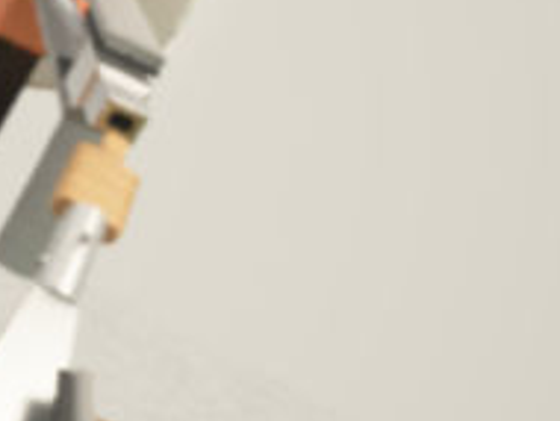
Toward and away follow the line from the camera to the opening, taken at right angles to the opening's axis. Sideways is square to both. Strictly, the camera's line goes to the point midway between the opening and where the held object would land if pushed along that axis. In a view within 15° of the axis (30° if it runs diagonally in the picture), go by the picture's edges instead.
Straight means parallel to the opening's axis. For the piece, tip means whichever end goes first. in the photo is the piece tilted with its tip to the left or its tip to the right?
right
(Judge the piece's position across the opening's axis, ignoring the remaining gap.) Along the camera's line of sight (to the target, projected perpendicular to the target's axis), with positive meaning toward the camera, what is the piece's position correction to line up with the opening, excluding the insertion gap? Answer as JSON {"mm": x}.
{"mm": 0.9}
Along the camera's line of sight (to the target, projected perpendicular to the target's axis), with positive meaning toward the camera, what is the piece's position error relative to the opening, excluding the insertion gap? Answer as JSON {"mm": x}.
{"mm": -0.9}
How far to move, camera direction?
0.9 mm toward the camera.
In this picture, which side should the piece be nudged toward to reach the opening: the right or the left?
It should be nudged toward the right.
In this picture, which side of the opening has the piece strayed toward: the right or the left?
It has strayed toward the left.
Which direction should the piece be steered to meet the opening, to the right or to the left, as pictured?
It should be steered to the right.
